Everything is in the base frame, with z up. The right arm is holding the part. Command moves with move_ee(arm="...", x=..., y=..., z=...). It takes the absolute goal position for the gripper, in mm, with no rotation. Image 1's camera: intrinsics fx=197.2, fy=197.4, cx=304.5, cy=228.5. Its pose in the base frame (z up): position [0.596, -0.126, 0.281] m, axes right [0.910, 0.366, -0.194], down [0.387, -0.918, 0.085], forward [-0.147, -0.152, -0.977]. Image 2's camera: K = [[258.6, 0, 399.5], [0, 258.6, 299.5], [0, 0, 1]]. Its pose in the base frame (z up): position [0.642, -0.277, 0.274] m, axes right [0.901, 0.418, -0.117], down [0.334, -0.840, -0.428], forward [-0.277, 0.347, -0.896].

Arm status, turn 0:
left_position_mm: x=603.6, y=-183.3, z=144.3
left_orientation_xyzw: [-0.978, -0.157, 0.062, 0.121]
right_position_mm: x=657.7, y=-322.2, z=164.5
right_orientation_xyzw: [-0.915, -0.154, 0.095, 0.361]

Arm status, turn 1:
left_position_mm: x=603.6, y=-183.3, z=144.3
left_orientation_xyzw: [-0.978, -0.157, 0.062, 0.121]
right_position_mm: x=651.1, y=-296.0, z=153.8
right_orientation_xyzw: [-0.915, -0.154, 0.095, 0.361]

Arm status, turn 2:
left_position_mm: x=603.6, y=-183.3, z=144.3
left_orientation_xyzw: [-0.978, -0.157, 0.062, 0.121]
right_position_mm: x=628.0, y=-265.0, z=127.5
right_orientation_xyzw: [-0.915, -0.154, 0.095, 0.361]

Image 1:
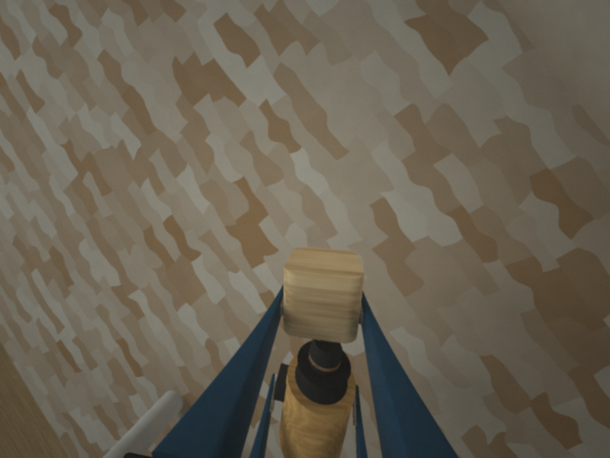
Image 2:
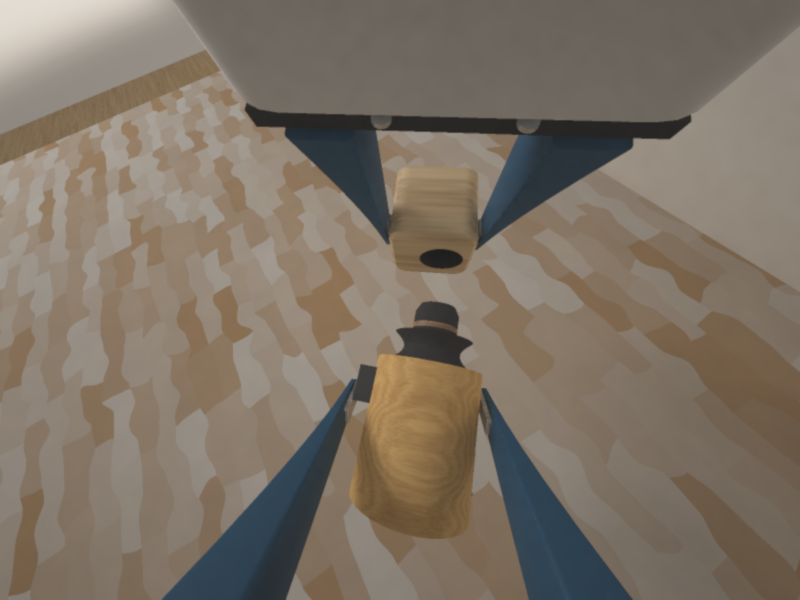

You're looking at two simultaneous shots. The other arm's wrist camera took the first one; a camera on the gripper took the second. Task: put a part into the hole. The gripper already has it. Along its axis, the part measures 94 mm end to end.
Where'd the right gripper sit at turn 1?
x=651.1, y=-296.0, z=153.8
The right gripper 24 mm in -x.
move_ee(arm="right", x=604.0, y=-265.0, z=127.5)
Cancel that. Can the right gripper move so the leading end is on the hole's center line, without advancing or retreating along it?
move_ee(arm="right", x=628.2, y=-265.8, z=133.6)
